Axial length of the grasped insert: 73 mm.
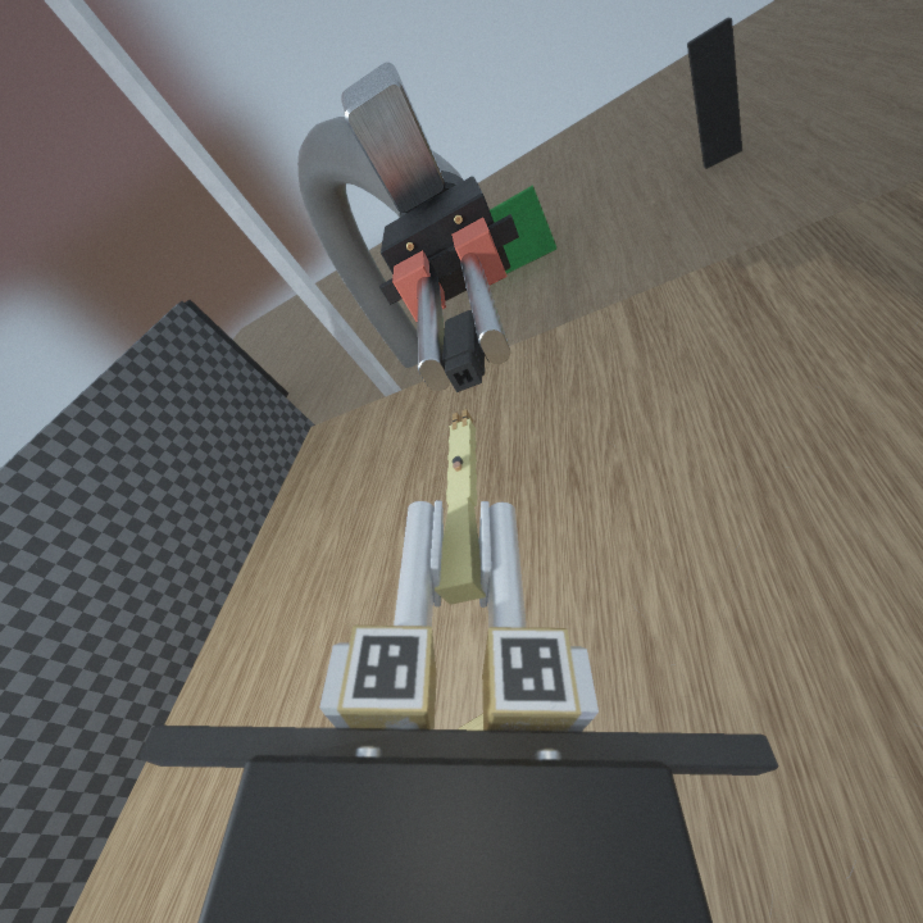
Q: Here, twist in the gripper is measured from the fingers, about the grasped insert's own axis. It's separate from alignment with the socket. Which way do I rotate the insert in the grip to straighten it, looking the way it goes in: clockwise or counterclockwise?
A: clockwise

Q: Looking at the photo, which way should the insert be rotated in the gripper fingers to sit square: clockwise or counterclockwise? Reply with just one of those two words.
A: clockwise

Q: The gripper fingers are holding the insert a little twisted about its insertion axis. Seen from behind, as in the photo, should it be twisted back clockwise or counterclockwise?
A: Clockwise
